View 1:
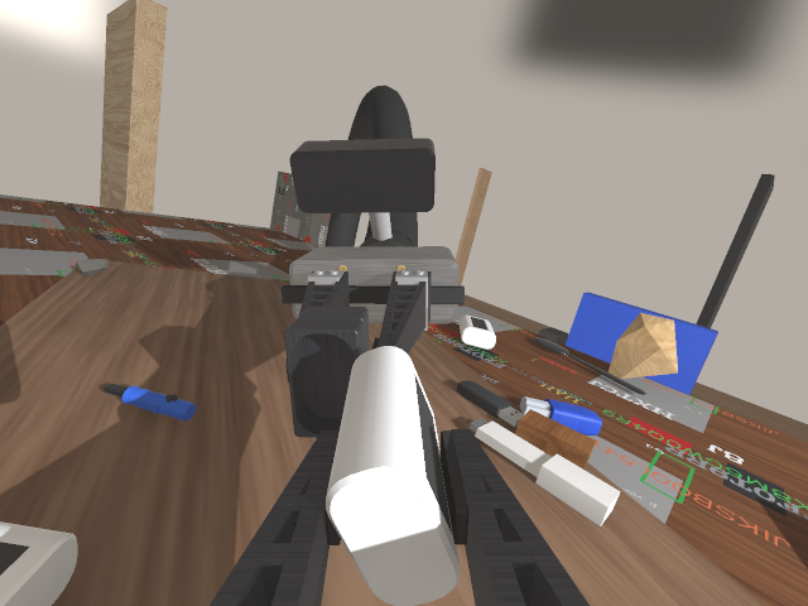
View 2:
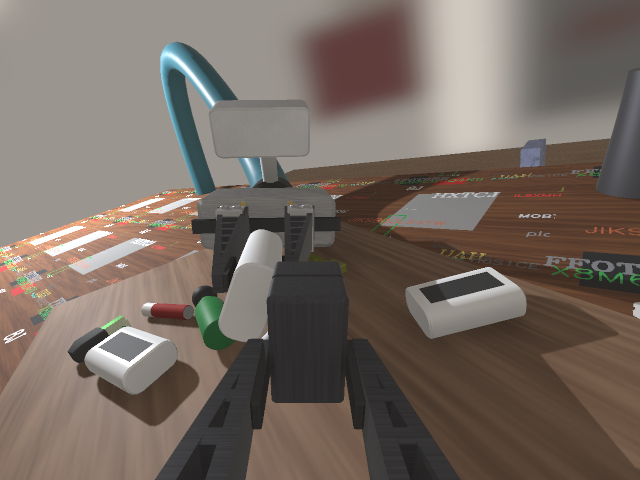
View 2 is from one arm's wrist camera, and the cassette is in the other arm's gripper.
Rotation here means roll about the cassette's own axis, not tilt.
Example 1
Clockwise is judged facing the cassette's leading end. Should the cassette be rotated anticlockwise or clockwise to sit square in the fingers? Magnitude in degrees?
20 degrees anticlockwise
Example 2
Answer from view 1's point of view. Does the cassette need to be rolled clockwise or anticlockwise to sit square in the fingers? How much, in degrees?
20 degrees clockwise
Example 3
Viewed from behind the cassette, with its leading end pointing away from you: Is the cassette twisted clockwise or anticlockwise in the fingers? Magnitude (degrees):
20 degrees anticlockwise
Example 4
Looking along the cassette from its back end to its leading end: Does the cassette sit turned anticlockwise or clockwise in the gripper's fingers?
anticlockwise
